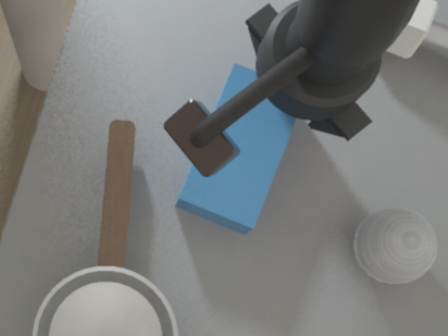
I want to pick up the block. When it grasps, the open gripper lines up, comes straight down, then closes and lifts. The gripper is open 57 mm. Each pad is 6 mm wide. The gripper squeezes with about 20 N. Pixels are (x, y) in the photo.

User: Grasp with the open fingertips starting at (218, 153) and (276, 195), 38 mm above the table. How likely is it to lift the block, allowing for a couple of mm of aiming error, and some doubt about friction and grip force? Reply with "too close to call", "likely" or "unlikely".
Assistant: unlikely
